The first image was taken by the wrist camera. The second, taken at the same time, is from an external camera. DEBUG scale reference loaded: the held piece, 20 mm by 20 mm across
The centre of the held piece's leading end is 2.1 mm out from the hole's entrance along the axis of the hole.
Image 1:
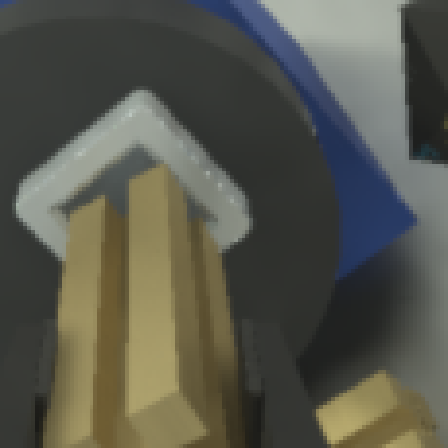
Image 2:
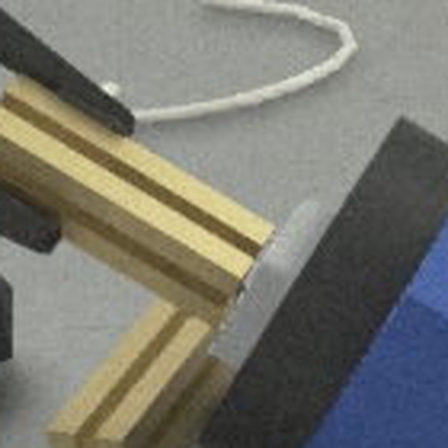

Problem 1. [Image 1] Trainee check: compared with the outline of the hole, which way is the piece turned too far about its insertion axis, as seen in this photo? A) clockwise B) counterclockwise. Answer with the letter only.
A
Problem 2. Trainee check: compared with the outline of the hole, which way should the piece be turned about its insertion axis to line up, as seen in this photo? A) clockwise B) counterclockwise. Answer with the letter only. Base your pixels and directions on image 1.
B
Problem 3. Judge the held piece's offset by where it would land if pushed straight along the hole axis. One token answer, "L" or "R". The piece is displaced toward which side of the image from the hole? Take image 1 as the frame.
R
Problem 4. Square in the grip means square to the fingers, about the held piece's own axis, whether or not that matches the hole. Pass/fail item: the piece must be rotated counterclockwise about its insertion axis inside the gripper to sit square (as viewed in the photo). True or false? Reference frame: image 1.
False
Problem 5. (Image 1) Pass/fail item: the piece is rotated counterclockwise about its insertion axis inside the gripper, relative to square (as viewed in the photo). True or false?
True
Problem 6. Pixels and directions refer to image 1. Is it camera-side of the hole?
No.
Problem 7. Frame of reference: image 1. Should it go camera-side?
Yes.
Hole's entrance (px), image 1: (134, 217)
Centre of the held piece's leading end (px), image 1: (145, 230)
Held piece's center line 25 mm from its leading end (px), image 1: (146, 300)
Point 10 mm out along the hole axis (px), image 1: (133, 243)
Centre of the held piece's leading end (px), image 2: (244, 277)
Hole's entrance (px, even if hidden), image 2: (257, 273)
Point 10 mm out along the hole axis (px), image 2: (220, 251)
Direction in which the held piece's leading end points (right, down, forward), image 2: [0.84, 0.52, 0.12]
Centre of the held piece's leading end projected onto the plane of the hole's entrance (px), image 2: (251, 282)
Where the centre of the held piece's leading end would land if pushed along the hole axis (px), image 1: (145, 224)
